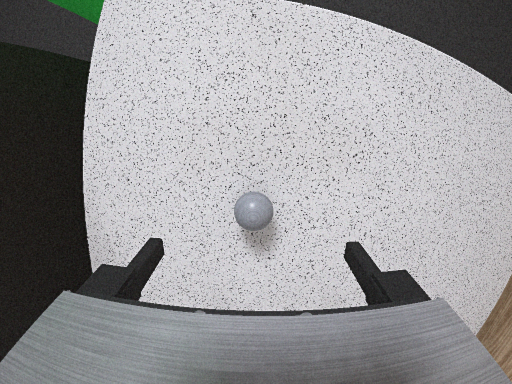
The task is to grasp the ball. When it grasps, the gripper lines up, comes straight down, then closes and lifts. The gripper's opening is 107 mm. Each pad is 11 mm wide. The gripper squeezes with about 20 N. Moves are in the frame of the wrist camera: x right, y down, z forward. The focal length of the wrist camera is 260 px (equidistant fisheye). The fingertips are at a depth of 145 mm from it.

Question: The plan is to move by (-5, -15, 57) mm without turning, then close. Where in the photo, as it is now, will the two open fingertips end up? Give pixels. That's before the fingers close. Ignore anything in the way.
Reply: (181, 213) and (315, 216)

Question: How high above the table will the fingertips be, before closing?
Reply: 32 mm

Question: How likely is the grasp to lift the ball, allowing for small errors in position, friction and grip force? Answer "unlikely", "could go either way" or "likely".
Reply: unlikely
